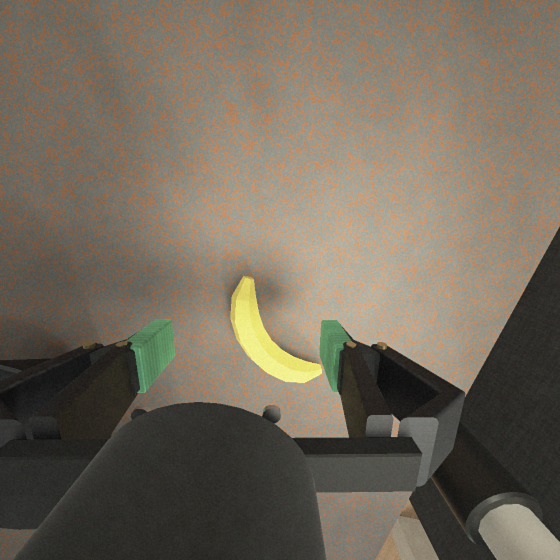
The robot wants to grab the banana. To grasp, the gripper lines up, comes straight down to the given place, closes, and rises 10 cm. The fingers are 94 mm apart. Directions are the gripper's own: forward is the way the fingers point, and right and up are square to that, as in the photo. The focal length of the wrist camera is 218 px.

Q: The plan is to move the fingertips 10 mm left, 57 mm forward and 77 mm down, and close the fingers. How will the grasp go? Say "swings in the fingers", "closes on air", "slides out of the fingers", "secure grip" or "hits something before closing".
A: hits something before closing

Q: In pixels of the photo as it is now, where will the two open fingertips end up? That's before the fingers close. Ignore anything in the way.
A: (197, 382) and (294, 382)

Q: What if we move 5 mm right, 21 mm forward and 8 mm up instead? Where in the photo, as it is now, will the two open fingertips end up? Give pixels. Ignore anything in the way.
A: (192, 313) and (321, 314)

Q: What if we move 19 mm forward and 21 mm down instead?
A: (188, 350) and (313, 351)

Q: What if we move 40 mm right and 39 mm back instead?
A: (221, 378) and (420, 378)

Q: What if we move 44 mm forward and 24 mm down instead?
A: (199, 339) and (308, 339)

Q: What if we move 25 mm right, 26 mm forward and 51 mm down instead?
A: (225, 380) and (340, 380)

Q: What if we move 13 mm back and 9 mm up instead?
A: (161, 334) and (325, 334)
